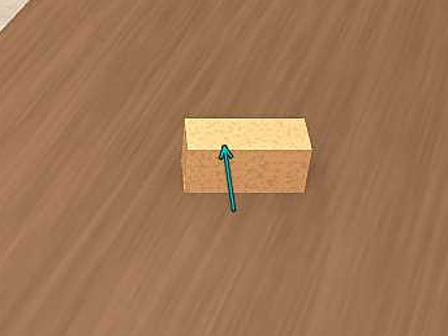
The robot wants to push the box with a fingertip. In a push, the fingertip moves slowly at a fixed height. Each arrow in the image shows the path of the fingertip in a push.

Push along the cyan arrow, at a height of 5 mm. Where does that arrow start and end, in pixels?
From (233, 210) to (224, 147)

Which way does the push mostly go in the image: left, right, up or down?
up

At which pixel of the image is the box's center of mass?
(244, 155)

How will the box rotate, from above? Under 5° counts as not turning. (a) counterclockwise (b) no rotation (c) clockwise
c
